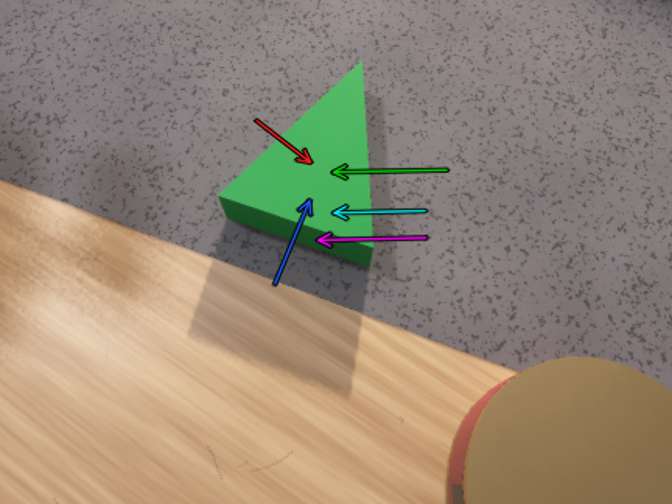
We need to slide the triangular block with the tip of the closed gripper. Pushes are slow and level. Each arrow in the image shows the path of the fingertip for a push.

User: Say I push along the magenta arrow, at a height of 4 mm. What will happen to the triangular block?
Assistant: It slides, and turns clockwise by about 50° (seen from above).
